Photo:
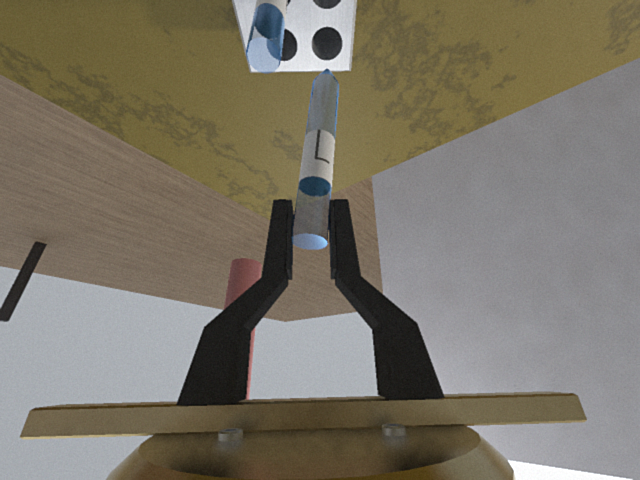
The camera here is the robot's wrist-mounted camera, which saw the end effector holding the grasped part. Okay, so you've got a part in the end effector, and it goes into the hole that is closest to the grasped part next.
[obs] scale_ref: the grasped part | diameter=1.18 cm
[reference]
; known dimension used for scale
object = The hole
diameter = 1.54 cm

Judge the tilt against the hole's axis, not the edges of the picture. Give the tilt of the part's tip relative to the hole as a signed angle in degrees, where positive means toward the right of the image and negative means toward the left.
+4°
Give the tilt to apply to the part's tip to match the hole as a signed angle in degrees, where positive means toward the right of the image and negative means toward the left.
-4°
